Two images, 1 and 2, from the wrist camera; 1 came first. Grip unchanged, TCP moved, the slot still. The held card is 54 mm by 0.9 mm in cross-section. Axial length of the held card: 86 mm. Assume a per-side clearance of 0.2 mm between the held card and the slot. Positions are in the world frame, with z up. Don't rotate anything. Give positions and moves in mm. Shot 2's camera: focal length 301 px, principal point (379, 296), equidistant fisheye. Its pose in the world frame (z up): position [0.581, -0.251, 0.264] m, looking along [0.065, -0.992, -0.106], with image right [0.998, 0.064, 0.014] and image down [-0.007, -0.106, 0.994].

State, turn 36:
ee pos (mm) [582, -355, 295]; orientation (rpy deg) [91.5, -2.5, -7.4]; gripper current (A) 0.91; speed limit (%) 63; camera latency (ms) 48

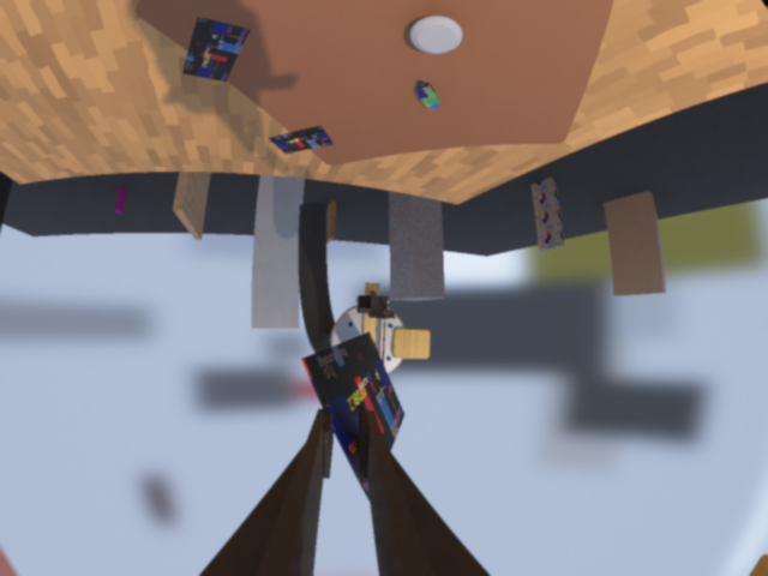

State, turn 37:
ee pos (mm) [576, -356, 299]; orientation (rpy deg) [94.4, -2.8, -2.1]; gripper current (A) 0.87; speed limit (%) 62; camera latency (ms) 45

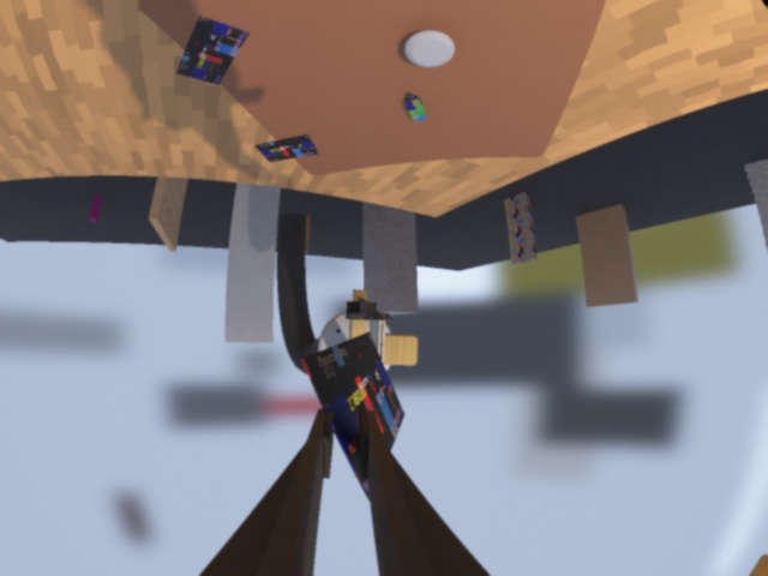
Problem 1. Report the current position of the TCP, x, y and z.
[576, -356, 299]
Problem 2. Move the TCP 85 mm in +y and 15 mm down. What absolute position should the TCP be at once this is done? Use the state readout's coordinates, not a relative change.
[576, -271, 284]
